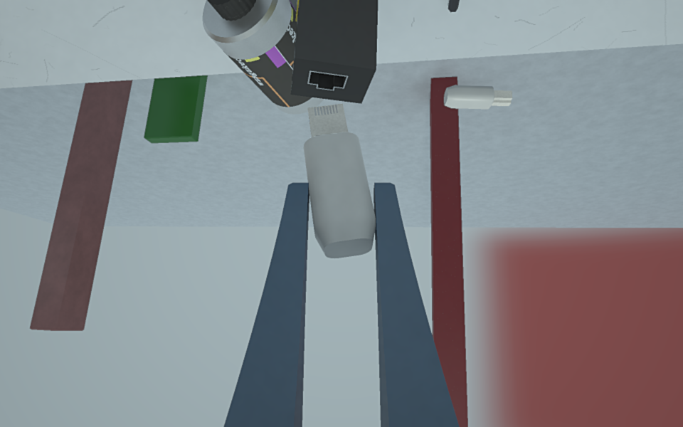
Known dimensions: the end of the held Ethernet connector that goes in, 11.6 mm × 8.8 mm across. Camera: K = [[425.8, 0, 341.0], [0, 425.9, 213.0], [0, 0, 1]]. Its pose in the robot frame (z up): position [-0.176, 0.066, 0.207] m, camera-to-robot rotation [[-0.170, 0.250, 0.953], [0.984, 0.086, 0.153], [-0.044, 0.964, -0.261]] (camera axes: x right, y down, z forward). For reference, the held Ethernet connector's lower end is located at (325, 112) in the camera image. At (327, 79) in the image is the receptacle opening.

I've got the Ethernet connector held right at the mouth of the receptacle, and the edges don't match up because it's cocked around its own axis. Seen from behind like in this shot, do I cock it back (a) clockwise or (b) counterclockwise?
a
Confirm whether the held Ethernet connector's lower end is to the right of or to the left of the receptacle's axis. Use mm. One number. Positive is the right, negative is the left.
0.0
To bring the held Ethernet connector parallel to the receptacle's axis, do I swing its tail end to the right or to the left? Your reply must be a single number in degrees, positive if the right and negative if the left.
-9.8
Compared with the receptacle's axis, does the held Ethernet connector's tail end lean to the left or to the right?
right
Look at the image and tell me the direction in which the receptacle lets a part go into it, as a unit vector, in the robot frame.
[0.00, 0.00, -1.00]
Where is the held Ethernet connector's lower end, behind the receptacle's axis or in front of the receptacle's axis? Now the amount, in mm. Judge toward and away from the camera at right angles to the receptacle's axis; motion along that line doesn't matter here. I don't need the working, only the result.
in front, 0.1 mm
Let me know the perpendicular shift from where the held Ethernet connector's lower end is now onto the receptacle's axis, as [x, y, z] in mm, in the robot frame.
[0.1, 0.0, 0.0]
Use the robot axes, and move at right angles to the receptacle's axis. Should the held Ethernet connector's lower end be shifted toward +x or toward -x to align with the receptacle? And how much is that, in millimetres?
+x, 0.1 mm
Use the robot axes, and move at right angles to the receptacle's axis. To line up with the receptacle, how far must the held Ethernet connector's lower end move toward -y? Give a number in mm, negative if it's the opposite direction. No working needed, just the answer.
0.0
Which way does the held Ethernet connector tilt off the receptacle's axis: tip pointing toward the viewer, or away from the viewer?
away
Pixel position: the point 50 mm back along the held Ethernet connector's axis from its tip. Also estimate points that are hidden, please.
(348, 246)
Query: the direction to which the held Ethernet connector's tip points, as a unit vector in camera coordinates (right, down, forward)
[-0.14, -0.86, 0.48]
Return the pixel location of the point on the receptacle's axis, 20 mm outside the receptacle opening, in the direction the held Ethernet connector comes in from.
(324, 133)
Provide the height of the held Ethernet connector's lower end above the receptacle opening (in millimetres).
12.3 mm
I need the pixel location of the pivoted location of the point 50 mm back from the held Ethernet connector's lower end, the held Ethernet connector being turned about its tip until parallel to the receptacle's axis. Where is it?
(316, 260)
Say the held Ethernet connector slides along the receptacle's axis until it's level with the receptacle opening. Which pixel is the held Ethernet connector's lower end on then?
(327, 79)
